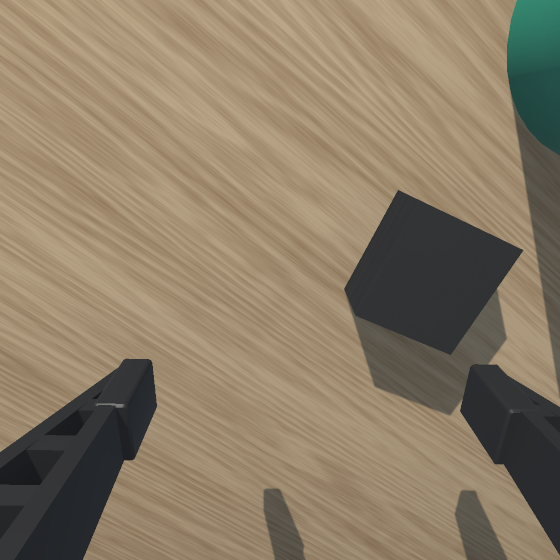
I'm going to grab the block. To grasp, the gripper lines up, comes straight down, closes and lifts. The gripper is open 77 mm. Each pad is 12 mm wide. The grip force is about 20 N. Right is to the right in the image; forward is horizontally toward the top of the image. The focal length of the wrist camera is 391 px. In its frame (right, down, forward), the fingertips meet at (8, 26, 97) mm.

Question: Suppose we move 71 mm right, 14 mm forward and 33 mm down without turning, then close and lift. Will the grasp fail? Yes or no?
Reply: Yes

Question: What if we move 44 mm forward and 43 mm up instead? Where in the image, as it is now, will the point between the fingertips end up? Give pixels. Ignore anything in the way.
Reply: (356, 291)

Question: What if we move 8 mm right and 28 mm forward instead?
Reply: (349, 281)
